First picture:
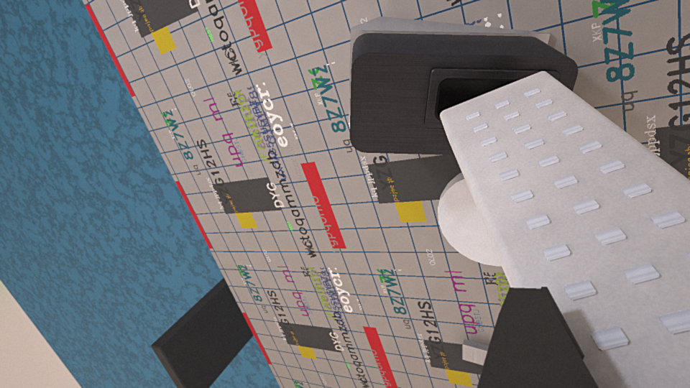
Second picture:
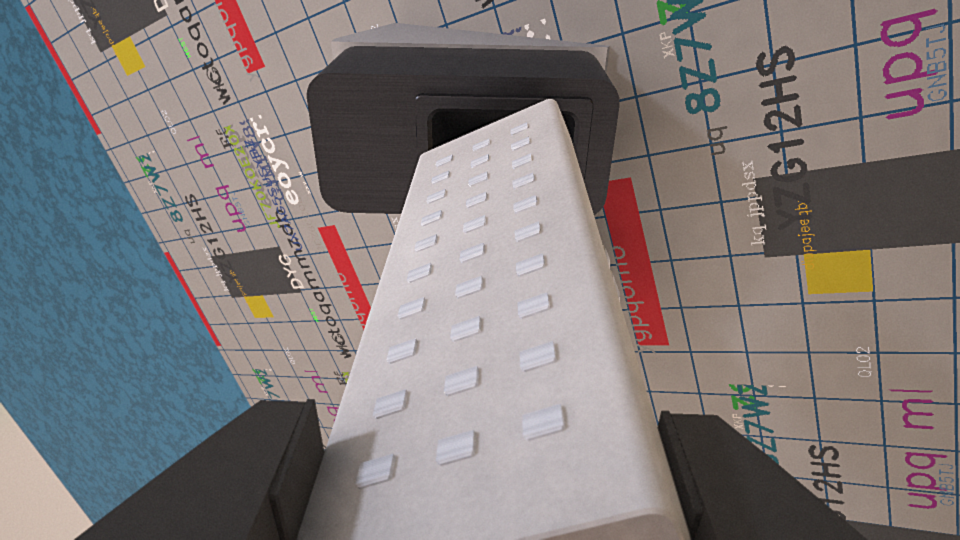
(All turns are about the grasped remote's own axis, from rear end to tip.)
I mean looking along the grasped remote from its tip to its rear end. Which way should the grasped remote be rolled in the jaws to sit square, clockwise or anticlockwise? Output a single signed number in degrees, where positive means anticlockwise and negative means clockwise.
25
